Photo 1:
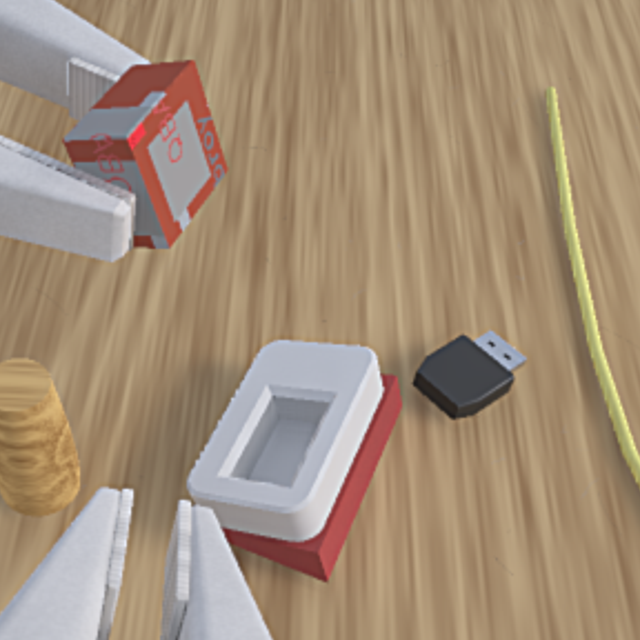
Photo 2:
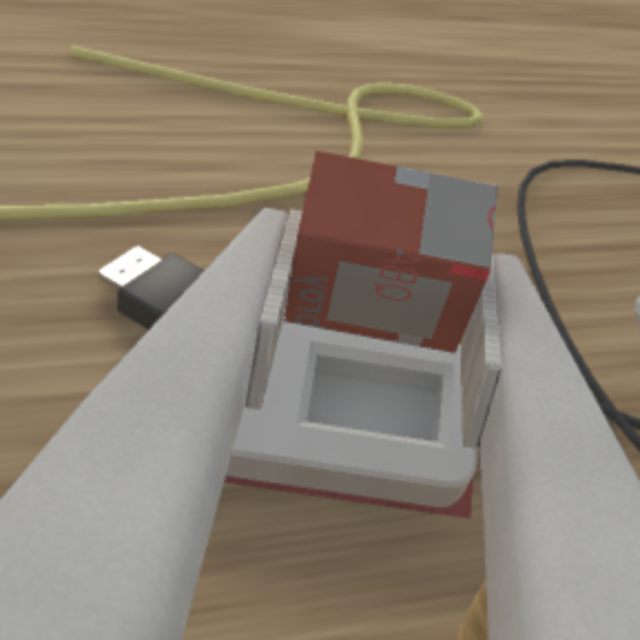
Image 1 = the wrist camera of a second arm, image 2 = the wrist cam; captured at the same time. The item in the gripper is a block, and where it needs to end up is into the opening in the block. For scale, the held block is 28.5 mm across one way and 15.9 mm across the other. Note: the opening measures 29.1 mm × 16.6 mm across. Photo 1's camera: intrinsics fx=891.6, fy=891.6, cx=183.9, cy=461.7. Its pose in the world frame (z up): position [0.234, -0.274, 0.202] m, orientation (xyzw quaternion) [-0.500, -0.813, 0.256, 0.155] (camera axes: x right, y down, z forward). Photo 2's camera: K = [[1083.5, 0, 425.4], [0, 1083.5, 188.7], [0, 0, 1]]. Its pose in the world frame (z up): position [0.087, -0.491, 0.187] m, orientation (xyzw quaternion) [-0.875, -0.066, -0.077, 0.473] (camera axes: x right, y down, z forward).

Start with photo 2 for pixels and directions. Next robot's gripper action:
Move the block 0.6 cm to the right and 1.5 cm further from the camera. Then push it straight in.
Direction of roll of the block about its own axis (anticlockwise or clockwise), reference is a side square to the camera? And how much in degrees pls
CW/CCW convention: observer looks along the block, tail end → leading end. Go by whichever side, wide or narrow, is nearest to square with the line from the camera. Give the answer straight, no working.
anticlockwise, 5.7°
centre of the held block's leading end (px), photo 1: (169, 209)
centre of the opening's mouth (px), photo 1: (278, 433)
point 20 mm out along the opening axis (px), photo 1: (259, 377)
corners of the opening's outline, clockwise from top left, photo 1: (270, 390), (328, 396), (286, 481), (226, 471)
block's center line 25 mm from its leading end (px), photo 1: (130, 103)
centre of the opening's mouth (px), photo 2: (378, 393)
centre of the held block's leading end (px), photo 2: (376, 297)
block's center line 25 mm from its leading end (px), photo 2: (400, 211)
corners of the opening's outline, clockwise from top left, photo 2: (318, 350), (445, 370), (439, 438), (307, 418)
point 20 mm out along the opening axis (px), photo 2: (392, 350)
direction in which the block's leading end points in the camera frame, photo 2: [-0.18, 0.59, 0.79]
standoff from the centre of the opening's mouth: 6.2 cm
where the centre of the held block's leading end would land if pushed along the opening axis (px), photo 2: (334, 447)
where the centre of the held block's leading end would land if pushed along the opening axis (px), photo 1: (242, 405)
